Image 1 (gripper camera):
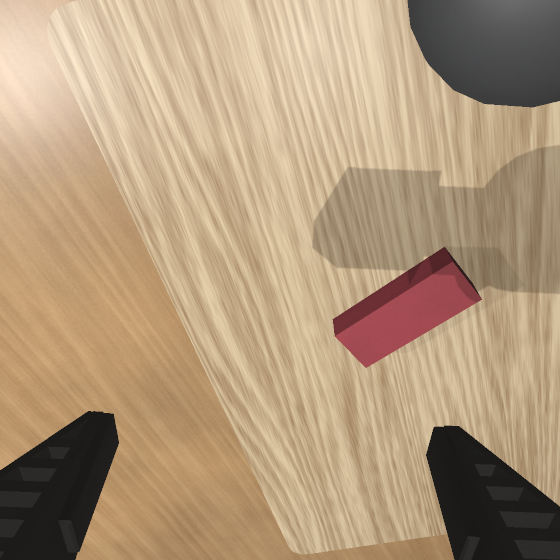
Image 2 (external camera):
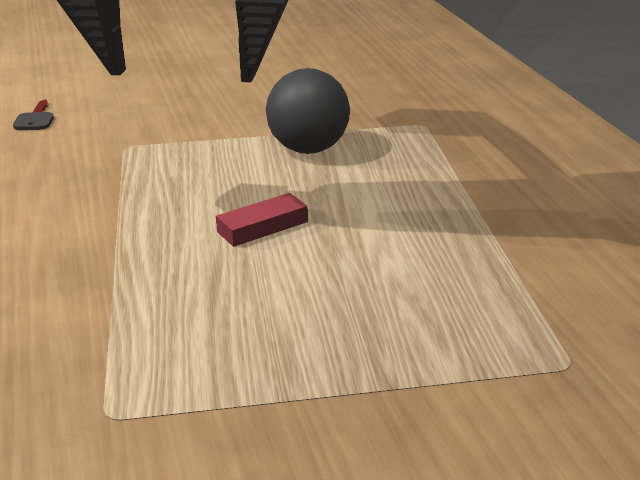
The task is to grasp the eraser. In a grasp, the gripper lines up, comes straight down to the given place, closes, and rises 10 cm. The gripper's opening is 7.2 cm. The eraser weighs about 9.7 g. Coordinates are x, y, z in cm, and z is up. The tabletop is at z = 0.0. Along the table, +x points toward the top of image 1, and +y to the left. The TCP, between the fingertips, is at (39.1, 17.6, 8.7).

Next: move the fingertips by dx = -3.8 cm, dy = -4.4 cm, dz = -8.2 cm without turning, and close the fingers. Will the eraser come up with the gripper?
No.
